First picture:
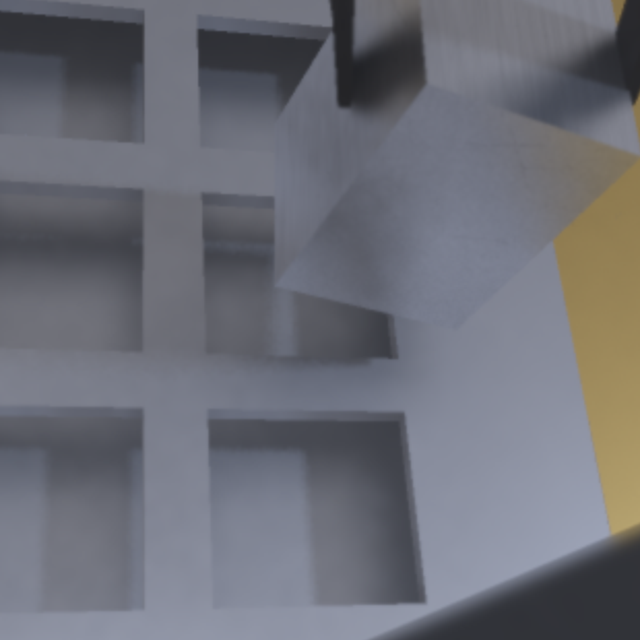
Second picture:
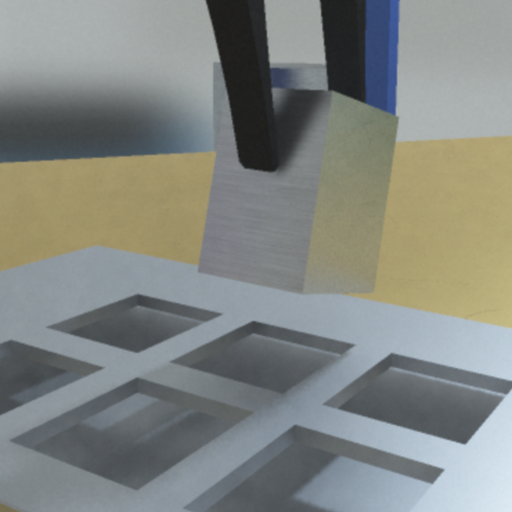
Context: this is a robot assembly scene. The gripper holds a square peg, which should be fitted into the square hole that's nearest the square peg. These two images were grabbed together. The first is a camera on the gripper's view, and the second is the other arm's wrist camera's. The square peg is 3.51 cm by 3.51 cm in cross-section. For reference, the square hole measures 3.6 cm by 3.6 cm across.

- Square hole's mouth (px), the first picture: (298, 274)
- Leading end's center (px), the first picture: (365, 226)
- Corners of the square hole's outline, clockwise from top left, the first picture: (201, 192), (380, 202), (398, 359), (205, 353)
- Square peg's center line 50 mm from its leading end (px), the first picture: (521, 33)
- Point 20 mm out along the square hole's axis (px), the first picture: (316, 211)
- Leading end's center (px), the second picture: (288, 282)
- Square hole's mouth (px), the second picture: (266, 353)
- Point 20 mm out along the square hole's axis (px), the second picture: (266, 282)
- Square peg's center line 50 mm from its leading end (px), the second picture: (314, 106)
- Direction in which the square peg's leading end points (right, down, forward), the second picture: [-0.14, 0.99, -0.05]
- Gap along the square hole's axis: 18 mm
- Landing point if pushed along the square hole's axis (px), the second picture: (287, 342)
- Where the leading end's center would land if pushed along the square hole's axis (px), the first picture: (345, 279)
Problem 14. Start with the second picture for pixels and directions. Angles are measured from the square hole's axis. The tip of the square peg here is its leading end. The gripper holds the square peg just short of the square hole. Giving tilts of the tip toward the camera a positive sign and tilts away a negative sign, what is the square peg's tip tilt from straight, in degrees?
+11.9°
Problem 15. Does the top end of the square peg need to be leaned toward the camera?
Yes
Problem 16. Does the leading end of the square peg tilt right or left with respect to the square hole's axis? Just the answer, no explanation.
Left
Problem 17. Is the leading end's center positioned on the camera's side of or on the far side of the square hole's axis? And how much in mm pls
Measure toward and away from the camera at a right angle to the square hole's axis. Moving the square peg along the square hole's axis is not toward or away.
Far side, 7 mm
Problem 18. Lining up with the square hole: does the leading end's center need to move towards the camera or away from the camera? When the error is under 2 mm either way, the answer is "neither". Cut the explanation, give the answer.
Towards
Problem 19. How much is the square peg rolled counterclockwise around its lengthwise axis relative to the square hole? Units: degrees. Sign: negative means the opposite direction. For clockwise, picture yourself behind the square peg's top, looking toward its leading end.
-3.4
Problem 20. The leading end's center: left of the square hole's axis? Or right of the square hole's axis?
Right
